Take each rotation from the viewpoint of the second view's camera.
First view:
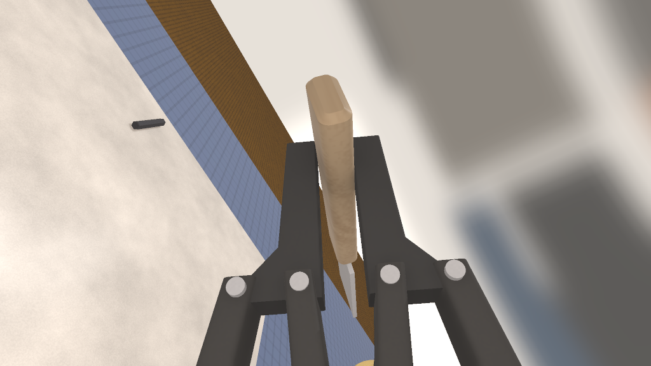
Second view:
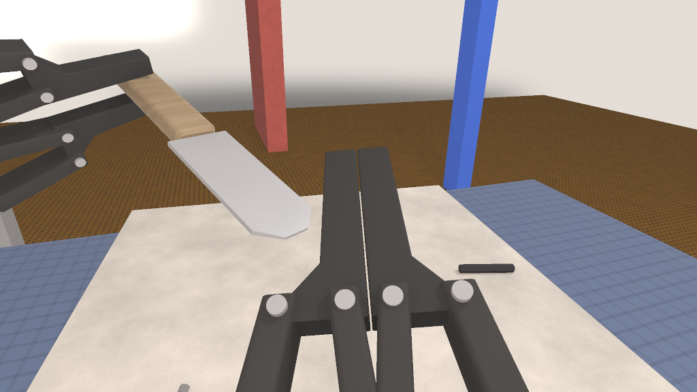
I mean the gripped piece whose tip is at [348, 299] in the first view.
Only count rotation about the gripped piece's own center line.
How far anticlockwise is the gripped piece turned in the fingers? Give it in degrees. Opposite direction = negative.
-12
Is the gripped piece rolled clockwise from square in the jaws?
Yes
